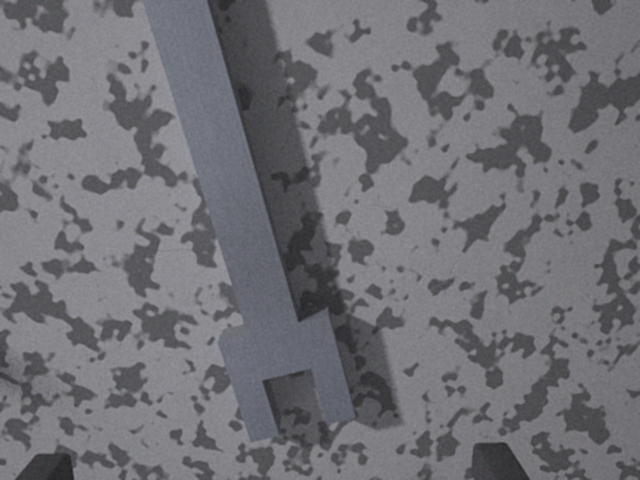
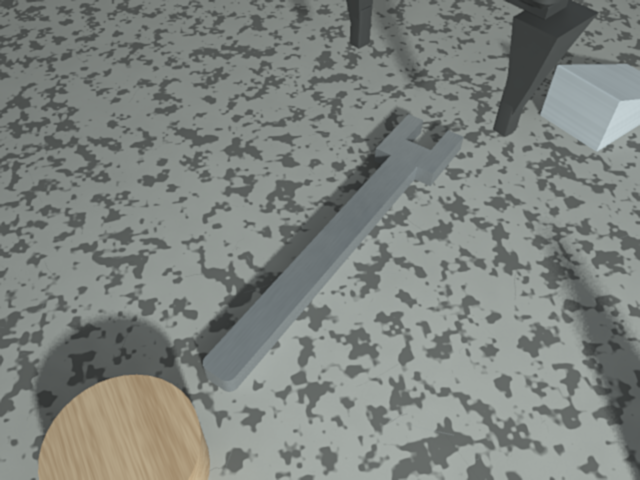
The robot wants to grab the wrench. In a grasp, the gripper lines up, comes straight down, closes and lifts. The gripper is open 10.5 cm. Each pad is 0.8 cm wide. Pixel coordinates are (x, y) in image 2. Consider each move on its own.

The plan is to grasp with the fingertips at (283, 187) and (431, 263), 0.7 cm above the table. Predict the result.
It's held firmly, and lifts cleanly.

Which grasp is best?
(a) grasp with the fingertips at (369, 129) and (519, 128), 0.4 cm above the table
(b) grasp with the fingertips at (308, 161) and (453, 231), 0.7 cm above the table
(b)

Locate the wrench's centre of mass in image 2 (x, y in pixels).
(353, 223)

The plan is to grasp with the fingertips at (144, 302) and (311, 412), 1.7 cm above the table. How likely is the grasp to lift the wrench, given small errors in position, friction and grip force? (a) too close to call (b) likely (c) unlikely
c

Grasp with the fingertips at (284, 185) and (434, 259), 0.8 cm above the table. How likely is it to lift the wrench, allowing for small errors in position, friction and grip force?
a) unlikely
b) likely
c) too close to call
b

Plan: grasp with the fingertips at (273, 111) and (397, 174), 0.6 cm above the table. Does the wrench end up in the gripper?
No

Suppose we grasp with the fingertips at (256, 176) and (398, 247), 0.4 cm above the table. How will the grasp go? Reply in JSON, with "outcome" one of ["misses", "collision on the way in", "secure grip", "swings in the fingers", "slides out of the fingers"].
{"outcome": "secure grip"}
